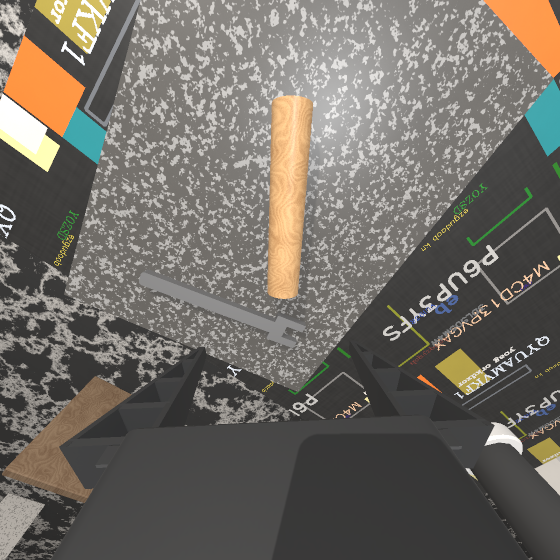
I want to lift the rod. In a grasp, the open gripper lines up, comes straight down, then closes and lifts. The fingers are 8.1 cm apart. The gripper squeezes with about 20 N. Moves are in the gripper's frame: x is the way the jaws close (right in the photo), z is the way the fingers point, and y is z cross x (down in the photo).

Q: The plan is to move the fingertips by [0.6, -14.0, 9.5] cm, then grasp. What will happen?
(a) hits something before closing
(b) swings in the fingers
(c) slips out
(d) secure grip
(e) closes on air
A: d
